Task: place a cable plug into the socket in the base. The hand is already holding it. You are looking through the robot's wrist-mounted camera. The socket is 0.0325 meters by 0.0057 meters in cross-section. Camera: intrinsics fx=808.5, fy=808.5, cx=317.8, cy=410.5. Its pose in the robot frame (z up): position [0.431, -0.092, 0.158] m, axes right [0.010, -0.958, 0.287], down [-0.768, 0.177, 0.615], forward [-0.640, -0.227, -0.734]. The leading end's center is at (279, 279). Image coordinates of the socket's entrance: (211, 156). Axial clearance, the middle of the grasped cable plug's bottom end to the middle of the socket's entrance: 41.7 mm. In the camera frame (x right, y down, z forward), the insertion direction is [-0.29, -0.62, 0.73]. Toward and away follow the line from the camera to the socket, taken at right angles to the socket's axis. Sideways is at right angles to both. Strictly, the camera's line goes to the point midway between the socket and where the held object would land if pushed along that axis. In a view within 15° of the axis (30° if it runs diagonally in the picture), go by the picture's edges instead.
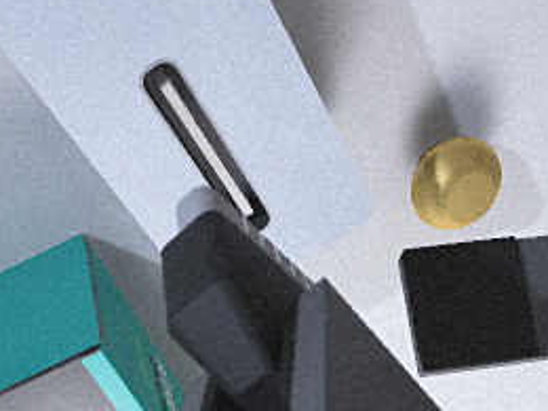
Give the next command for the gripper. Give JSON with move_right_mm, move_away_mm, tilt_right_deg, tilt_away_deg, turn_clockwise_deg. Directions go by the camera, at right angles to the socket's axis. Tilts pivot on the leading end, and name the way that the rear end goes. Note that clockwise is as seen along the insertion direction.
{"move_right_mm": -0.8, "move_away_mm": 0.5, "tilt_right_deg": 6, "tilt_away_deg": -1, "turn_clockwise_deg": 12}
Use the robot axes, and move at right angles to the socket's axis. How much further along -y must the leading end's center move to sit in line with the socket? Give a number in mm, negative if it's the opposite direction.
-0.6
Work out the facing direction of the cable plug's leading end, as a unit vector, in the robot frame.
[0.06, -0.10, -0.99]
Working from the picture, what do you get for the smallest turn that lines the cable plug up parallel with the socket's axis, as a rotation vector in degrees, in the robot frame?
[6, 3, 0]
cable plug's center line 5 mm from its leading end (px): (285, 302)
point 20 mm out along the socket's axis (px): (237, 209)
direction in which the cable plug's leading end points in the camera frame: [-0.19, -0.67, 0.72]
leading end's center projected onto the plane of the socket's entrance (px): (214, 151)
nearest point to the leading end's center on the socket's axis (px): (274, 285)
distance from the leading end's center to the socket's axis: 1.0 mm
